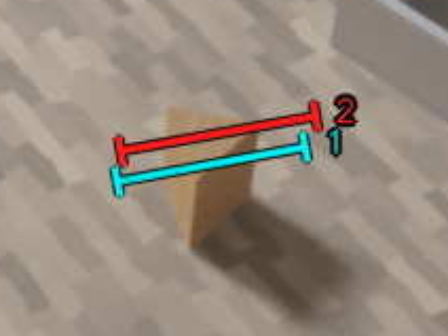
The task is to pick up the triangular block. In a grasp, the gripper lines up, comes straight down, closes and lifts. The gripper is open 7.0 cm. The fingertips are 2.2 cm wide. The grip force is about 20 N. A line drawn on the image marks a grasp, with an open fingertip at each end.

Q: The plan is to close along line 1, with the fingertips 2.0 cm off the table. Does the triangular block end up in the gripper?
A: Yes
